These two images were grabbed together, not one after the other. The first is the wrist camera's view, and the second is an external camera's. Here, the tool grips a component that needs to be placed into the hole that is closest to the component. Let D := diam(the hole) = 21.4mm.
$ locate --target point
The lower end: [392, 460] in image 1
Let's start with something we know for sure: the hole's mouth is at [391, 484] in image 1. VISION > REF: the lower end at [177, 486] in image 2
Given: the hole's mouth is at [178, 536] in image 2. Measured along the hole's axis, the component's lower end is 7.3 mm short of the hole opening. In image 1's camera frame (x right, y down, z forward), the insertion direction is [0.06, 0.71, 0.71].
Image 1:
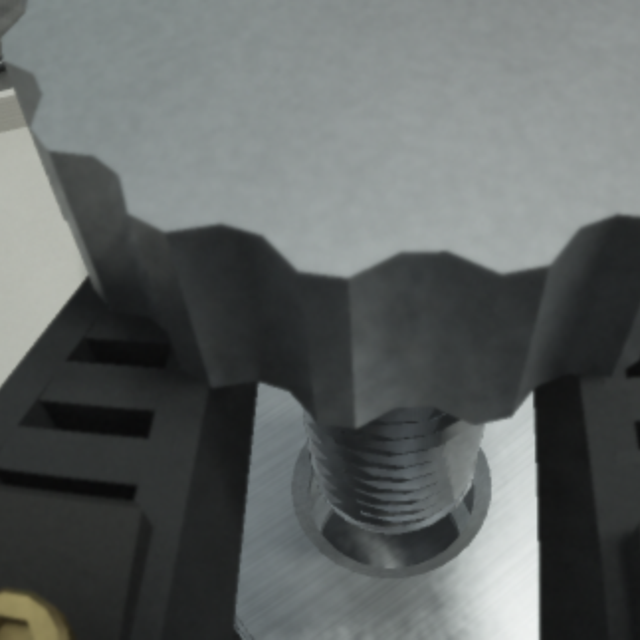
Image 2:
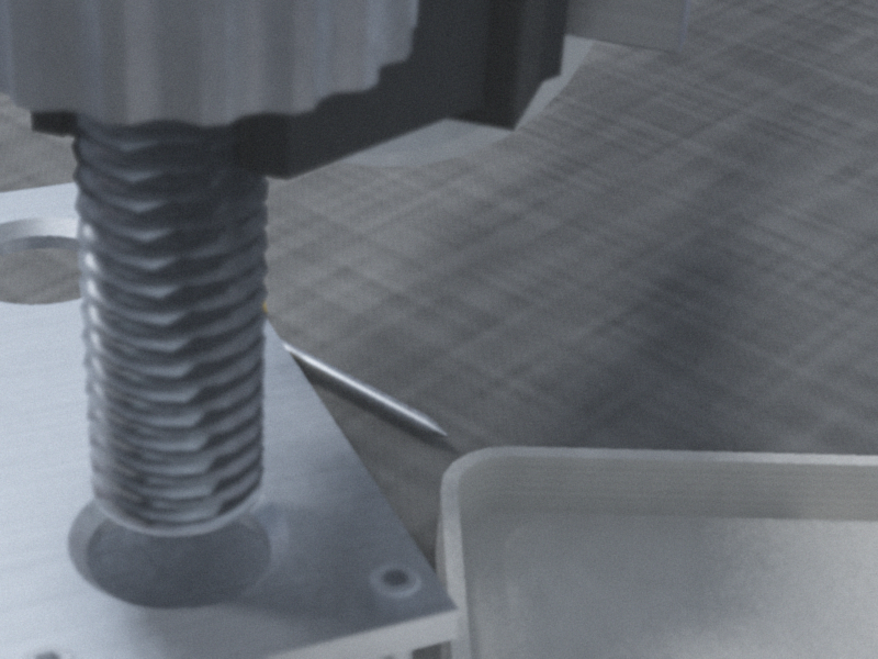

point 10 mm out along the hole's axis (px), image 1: [392, 451]
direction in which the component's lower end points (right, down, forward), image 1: [0.06, 0.70, 0.71]
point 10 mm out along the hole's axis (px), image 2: [177, 467]
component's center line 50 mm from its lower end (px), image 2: [170, 82]
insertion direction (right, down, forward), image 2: [-0.06, 0.85, 0.53]
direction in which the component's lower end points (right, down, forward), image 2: [-0.06, 0.85, 0.53]
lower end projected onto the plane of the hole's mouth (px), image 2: [178, 536]
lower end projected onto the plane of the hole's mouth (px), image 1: [391, 484]
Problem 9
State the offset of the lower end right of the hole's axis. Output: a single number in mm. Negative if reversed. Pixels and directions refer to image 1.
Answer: 0.0
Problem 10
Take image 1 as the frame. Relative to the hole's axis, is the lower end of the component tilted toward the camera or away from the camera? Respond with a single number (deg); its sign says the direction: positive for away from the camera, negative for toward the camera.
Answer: 0
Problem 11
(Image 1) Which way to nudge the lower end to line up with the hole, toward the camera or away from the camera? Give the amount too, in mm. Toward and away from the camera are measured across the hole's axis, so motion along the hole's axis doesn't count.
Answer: 0.0 mm
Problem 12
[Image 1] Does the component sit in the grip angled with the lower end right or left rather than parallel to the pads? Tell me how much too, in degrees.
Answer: 0°
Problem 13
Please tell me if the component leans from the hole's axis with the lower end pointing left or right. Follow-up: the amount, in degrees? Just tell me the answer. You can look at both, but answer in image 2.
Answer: 0°
